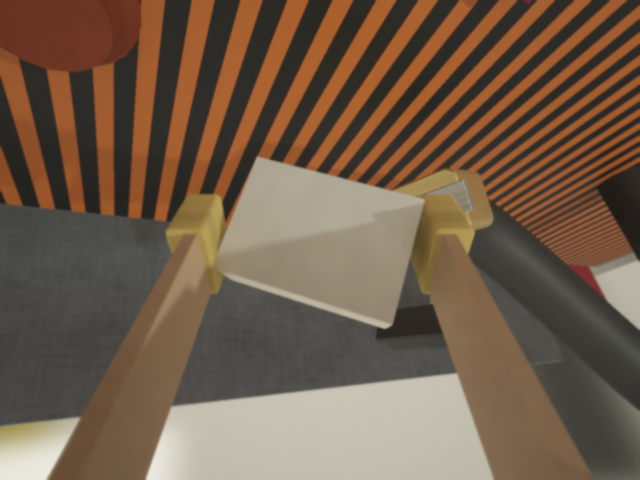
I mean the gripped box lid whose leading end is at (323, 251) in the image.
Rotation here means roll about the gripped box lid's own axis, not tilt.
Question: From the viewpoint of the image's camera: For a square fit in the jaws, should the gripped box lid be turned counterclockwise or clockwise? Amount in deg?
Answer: counterclockwise, 18°
